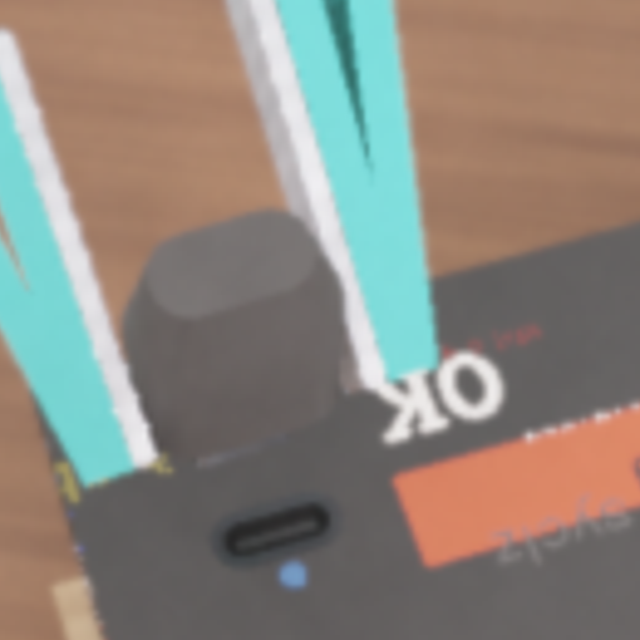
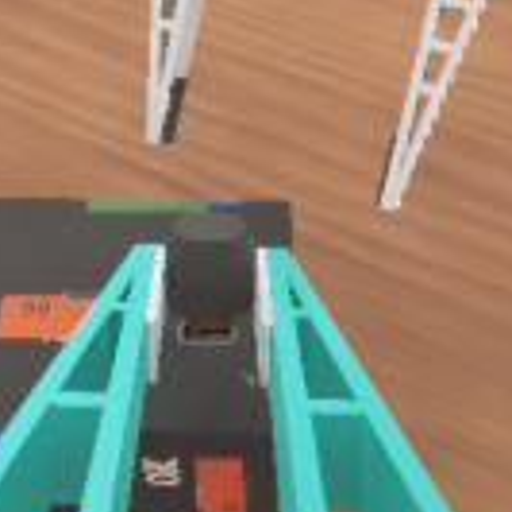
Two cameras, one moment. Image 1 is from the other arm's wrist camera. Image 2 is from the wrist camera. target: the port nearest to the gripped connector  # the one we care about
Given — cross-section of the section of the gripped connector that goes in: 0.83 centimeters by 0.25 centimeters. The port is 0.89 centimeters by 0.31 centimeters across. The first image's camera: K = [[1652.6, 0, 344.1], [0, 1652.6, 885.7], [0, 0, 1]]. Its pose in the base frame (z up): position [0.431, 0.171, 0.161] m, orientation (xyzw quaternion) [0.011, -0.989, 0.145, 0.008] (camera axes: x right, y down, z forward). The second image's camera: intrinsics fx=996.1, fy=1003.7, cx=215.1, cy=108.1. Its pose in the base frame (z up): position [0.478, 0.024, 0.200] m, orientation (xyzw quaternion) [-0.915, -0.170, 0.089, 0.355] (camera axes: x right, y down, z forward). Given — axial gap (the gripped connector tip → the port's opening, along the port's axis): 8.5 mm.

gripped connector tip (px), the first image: [241, 440]
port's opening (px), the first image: [276, 530]
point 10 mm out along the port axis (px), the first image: [274, 463]
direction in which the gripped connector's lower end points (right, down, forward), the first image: [-0.04, 0.18, 0.98]
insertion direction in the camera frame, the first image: [-0.02, 0.29, 0.96]
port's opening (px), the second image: [206, 332]
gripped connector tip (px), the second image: [212, 324]
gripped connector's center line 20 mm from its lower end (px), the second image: [209, 244]
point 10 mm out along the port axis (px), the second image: [203, 301]
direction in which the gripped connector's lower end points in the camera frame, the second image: [0.02, 0.76, 0.65]
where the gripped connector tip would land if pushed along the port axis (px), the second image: [214, 349]
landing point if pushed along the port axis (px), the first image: [245, 498]
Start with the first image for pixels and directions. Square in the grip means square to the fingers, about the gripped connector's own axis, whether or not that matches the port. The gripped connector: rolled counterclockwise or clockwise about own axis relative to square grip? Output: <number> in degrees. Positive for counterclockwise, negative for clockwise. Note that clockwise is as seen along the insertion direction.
-0.1
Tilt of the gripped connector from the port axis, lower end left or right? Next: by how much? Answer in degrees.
left, 0.6 degrees
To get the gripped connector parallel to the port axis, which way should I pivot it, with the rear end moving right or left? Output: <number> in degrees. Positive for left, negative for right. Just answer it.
0.6
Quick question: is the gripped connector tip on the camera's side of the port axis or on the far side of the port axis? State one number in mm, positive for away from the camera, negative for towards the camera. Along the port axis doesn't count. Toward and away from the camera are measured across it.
3.0
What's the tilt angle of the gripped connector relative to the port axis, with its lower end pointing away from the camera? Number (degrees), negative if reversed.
6.4
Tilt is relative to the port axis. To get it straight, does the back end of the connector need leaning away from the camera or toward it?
Away from the camera
